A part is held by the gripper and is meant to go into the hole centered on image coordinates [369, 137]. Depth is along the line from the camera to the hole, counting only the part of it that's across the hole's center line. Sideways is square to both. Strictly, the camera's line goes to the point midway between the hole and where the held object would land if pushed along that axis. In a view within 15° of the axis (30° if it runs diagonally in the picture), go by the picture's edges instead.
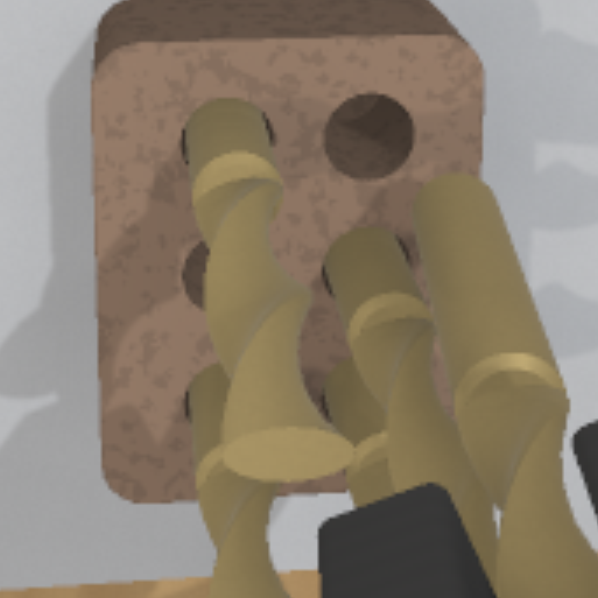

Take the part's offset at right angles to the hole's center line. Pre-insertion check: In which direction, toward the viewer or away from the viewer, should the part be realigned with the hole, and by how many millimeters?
Toward the viewer, 8.8 mm
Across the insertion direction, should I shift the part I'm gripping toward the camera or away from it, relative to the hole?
I should shift it toward the camera.
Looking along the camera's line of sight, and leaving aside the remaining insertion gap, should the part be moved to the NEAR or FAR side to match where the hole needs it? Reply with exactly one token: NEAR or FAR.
NEAR
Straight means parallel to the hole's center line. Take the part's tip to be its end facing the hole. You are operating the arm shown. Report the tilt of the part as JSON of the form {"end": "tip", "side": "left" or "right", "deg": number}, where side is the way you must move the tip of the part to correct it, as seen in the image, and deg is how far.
{"end": "tip", "side": "left", "deg": 6}
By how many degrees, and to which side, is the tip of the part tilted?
6° to the right
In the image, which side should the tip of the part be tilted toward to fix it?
Left
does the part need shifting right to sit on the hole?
no
